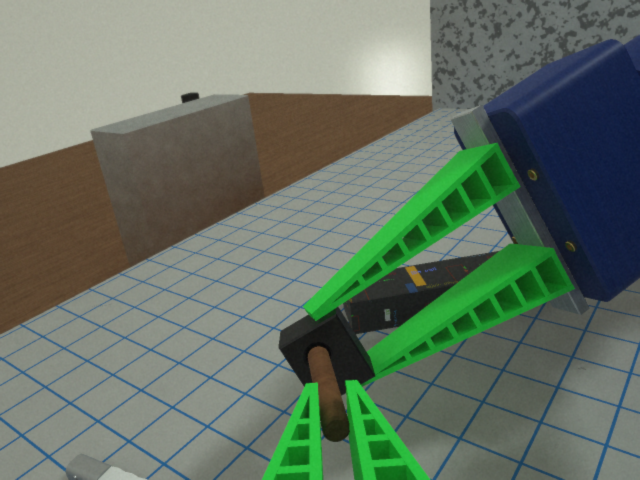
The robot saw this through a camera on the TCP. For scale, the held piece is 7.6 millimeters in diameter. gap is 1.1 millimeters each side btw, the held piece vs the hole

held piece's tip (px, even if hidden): (318, 355)
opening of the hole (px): (318, 356)
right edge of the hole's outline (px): (331, 355)
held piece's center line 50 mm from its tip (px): (336, 429)
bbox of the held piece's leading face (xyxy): [309, 347, 326, 363]
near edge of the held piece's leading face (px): (317, 347)
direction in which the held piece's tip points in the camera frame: [-0.10, -0.18, 0.98]
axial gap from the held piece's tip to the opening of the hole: 12 mm
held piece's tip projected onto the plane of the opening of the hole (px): (317, 343)
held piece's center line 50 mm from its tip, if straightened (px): (322, 430)

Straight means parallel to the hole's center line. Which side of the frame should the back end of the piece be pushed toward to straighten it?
Left

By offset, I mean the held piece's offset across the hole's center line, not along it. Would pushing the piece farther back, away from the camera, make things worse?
No
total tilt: 4°
